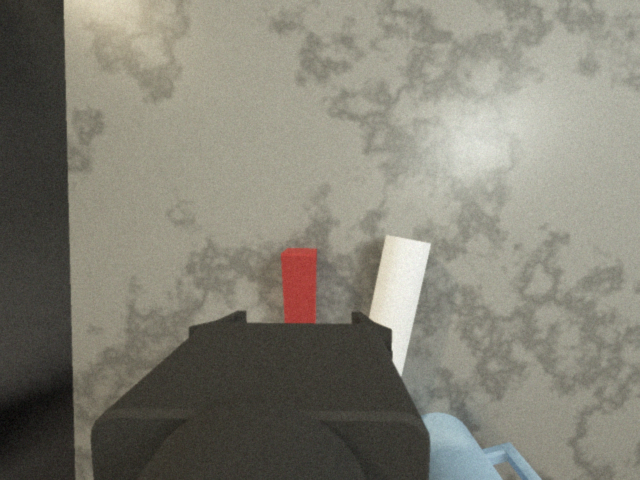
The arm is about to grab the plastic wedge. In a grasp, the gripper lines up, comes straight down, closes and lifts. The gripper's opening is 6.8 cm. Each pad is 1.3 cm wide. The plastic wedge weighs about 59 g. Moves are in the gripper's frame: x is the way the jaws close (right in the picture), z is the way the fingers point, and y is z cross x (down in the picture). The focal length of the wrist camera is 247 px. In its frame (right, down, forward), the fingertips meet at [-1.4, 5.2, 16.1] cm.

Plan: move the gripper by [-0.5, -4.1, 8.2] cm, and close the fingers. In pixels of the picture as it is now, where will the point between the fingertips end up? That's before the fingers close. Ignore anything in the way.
[301, 245]

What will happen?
It's held firmly, and lifts cleanly.
